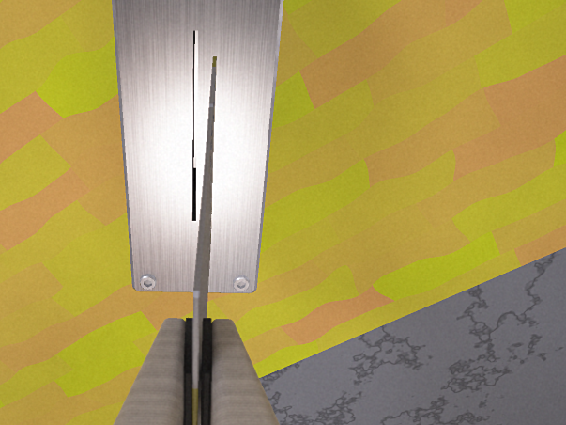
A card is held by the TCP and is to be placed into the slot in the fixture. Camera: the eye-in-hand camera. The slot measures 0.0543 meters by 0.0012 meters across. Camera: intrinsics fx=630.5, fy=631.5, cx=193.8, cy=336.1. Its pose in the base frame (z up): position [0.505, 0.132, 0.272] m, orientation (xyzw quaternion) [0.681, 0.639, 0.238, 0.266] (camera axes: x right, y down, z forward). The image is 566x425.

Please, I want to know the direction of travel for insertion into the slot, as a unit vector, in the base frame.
[0.00, 0.00, -1.00]
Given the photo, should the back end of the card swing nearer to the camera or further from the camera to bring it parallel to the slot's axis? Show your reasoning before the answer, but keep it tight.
If it were straight, the card would be seen about 26° from end-on
It's seen about 29° from end-on
Its back end leans 29 - 26 = 3° further from the camera, so its tip points nearer to the camera
Answer: nearer
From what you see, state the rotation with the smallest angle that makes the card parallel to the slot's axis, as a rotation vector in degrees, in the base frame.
[-2, -2, 0]
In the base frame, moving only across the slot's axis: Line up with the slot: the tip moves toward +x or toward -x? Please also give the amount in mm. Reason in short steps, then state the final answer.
Move to the right ≈ -4.7 mm, along [0.07, 1.00, 0.00]
Move further from the camera ≈ -2.3 mm, along [1.00, -0.07, 0.00]
x: -4.7 × 0.07 + -2.3 × 1.0 = -2.6 mm
Answer: 2.6 mm -x
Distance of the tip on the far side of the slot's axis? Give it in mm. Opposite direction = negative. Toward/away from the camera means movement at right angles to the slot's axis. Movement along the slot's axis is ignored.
+2.3
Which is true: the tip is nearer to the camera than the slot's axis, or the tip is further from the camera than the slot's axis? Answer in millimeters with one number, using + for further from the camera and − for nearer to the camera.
+2.3
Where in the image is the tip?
[211, 160]
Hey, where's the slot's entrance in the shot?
[194, 135]
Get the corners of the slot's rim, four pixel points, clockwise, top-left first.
[193, 35], [198, 35], [196, 217], [192, 217]
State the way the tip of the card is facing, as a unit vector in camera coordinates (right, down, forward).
[0.05, -0.70, 0.71]
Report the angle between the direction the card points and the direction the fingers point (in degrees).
4
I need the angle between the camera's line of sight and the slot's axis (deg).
24
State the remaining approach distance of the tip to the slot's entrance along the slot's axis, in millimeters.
10.0 mm
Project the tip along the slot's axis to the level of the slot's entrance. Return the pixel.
[211, 143]
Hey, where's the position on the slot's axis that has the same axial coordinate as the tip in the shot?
[194, 151]
